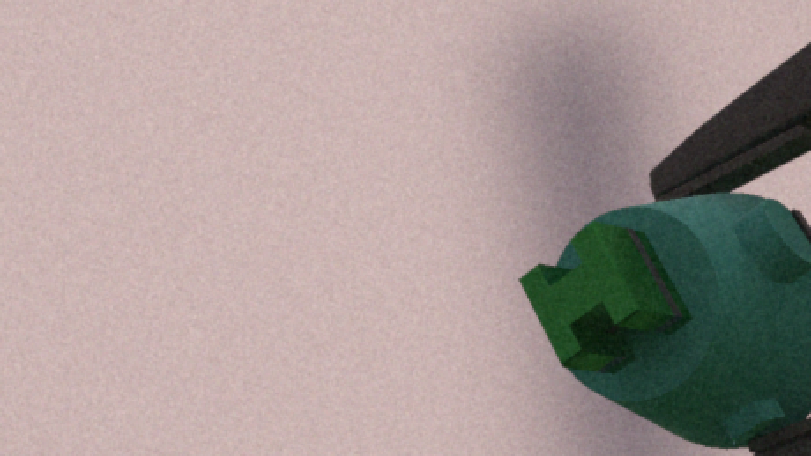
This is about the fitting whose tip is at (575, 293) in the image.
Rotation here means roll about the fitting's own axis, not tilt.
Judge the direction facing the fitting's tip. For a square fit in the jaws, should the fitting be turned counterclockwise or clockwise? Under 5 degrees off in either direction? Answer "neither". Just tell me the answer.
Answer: clockwise

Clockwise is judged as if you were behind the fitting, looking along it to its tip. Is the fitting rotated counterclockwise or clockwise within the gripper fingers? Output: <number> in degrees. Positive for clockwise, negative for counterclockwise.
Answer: 9

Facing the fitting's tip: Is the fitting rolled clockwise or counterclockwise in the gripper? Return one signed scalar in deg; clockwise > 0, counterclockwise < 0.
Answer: -9

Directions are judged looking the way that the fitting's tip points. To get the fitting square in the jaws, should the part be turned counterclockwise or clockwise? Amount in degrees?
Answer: counterclockwise, 9 degrees
